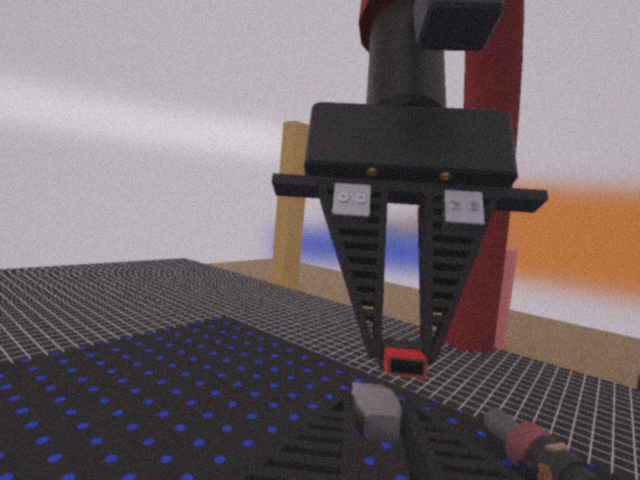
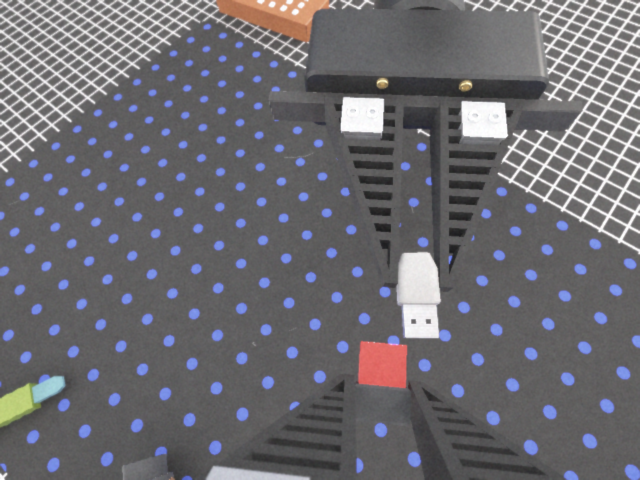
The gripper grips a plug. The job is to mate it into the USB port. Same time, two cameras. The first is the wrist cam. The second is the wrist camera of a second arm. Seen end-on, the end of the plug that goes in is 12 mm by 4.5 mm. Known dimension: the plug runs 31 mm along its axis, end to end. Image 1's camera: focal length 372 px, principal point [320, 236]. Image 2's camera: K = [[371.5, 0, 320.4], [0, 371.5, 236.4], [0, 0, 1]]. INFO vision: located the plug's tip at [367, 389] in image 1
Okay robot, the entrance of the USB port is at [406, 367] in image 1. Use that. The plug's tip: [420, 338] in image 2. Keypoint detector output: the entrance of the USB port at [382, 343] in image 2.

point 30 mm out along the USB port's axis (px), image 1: [422, 397]
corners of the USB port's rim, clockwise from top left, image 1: [391, 359], [423, 362], [422, 375], [390, 371]
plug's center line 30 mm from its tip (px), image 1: [381, 426]
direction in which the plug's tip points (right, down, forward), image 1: [-0.01, 0.04, 1.00]
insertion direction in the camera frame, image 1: [0.07, 0.05, 1.00]
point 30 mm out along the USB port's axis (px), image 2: [385, 258]
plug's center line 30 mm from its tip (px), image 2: [415, 257]
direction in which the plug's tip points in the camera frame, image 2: [0.00, 0.96, -0.29]
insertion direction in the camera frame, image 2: [-0.09, 0.95, -0.29]
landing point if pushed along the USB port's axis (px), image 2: [420, 347]
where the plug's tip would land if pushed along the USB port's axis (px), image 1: [367, 385]
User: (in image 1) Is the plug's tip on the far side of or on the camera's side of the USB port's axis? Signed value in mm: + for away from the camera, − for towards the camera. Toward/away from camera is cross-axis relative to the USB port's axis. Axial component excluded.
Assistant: 3
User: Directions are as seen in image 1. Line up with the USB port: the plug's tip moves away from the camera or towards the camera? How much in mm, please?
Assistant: towards, 3 mm
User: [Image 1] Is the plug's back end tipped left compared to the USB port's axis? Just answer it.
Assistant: no
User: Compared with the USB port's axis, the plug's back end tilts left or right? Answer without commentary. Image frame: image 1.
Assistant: right
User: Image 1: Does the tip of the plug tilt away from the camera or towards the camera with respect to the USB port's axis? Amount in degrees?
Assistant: towards, 2°
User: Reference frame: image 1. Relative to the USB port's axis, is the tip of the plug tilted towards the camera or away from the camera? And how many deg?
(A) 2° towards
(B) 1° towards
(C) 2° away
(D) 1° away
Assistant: A
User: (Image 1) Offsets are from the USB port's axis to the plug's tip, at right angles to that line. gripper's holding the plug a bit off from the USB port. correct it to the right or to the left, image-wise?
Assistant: to the right
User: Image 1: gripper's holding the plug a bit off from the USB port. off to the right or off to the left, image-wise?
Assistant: to the left
